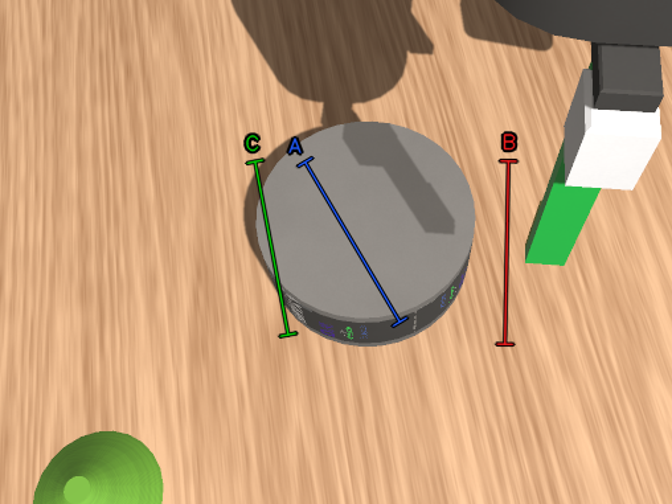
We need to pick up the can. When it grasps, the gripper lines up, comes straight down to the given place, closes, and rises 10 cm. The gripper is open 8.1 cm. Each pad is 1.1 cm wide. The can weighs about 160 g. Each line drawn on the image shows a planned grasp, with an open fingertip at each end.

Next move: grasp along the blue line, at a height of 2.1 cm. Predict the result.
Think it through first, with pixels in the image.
Open fingertips: (305, 162) and (399, 321)
Way in: a finger hits the can at (390, 315).
Answer: A finger hits the can on the way in.
